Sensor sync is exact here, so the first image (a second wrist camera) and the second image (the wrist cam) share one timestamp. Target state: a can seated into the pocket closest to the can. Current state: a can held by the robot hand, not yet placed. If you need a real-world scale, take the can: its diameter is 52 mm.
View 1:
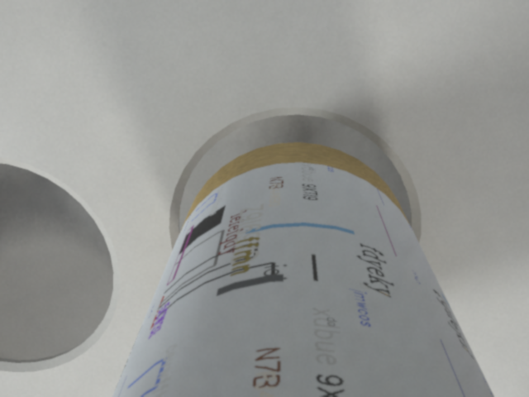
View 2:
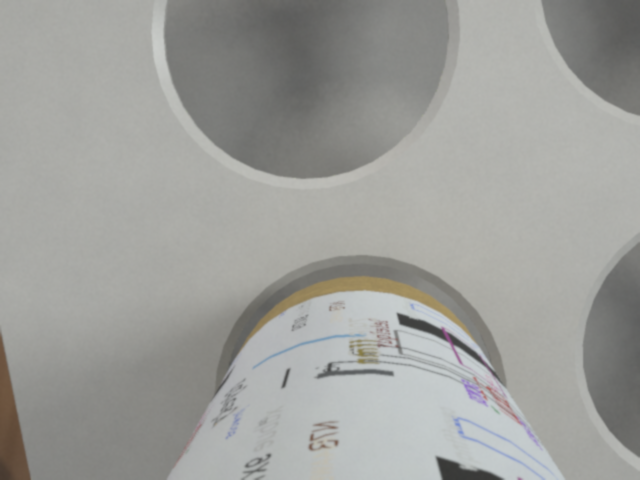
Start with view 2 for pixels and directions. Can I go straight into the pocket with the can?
Yes. It's lined up and straight, so guide it straight in.
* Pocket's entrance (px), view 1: (294, 231)
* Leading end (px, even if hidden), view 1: (294, 248)
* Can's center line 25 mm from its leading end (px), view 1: (296, 302)
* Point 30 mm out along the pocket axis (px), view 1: (296, 292)
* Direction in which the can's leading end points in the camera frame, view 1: [0.03, -0.35, 0.94]
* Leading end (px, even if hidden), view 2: (359, 402)
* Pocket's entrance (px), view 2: (359, 399)
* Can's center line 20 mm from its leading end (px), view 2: (360, 442)
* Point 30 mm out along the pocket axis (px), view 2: (361, 459)
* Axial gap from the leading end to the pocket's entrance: 6.2 mm
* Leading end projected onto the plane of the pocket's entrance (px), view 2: (359, 392)
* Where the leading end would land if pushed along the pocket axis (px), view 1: (294, 237)
